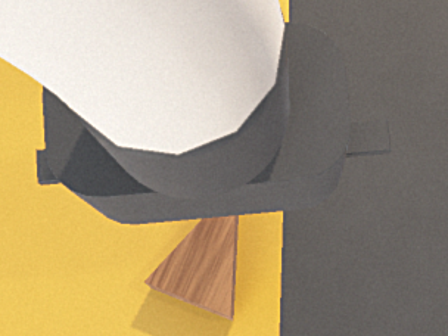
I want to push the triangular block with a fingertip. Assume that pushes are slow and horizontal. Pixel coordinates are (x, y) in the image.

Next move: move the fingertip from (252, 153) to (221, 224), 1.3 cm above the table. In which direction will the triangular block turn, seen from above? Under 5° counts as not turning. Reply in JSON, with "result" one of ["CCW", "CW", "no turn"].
{"result": "no turn"}

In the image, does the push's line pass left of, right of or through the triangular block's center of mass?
Through it

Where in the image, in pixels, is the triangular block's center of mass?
(206, 262)
